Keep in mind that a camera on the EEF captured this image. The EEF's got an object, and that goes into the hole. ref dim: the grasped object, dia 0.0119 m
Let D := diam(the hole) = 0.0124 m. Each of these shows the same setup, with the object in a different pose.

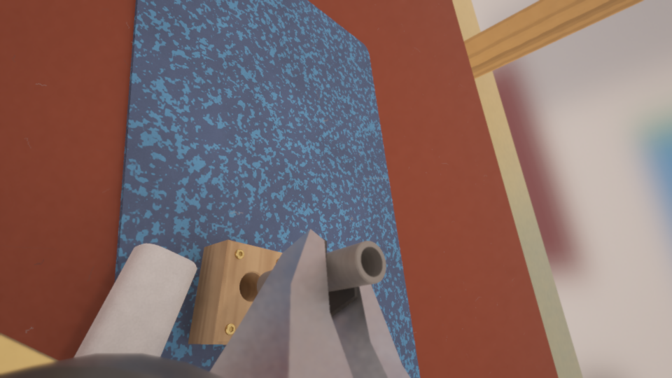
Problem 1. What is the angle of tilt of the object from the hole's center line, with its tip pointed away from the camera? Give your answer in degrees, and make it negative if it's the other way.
10
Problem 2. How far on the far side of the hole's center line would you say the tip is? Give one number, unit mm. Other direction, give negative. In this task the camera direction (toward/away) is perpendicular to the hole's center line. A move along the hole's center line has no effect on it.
-1.7
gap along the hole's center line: 14.3 mm

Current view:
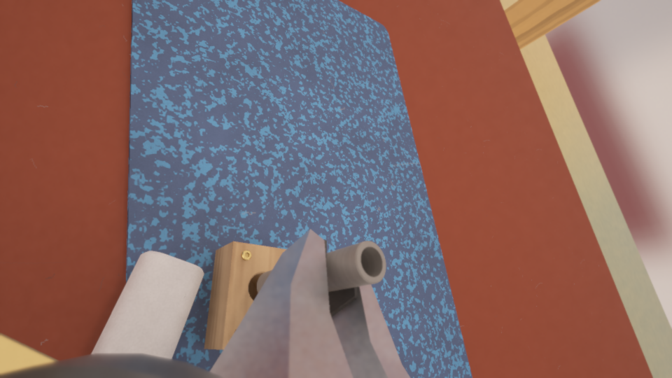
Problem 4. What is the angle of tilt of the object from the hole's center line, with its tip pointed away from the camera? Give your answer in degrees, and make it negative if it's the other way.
0
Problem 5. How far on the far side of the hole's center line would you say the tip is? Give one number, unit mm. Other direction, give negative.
0.0
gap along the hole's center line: 6.5 mm

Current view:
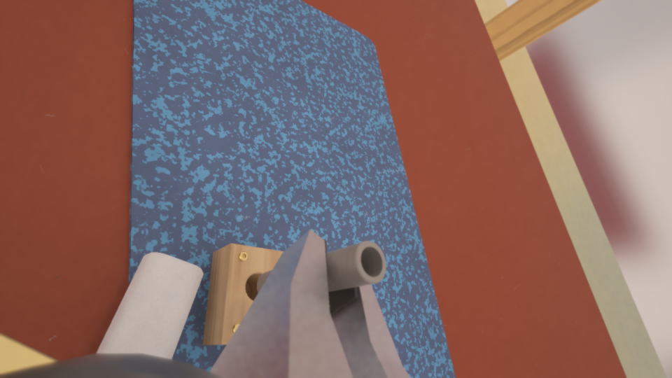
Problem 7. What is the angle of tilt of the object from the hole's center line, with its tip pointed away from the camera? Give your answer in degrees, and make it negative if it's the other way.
2
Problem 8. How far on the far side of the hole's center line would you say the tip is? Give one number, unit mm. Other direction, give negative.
-4.0
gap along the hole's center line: 16.2 mm
